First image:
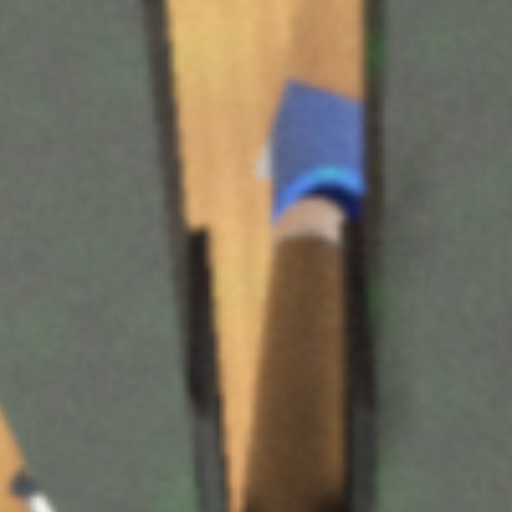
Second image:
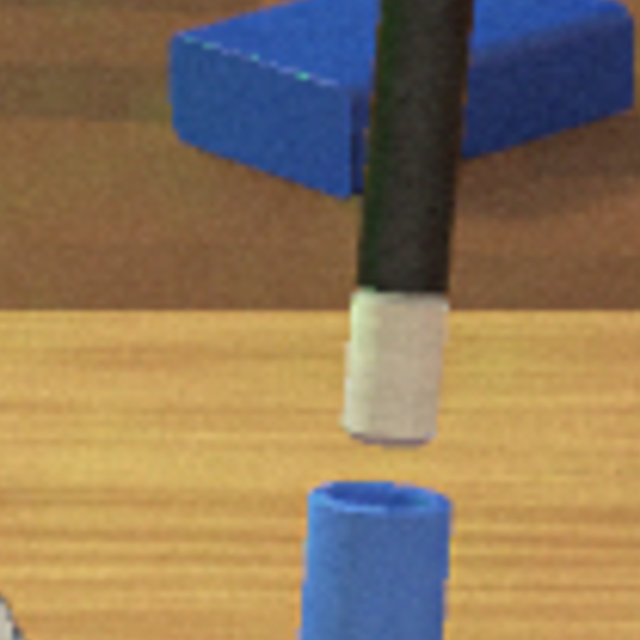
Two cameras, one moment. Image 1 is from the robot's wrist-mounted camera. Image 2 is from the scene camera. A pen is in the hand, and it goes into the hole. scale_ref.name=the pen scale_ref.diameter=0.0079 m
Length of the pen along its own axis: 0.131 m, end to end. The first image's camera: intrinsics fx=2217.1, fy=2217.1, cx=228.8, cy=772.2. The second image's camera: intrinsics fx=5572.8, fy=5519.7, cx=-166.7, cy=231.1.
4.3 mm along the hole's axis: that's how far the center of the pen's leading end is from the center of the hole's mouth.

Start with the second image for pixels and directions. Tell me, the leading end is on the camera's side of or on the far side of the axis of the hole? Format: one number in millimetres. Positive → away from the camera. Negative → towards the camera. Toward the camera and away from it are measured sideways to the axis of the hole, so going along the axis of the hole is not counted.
2
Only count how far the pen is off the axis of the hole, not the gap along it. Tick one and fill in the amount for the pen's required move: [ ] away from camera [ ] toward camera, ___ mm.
Toward camera, 2 mm
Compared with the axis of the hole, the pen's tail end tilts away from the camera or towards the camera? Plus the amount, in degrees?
2.5 degrees away
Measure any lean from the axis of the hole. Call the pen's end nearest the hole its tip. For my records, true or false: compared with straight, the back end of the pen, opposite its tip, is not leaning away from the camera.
False
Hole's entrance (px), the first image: (328, 222)
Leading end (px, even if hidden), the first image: (310, 234)
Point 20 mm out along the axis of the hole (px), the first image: (335, 279)
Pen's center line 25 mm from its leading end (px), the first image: (305, 307)
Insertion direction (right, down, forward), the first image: [0.00, -0.50, 0.87]
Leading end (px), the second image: (388, 441)
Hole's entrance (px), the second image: (381, 495)
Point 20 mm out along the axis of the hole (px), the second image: (397, 261)
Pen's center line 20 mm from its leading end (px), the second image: (408, 207)
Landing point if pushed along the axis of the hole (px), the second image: (384, 490)
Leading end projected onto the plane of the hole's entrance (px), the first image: (309, 223)
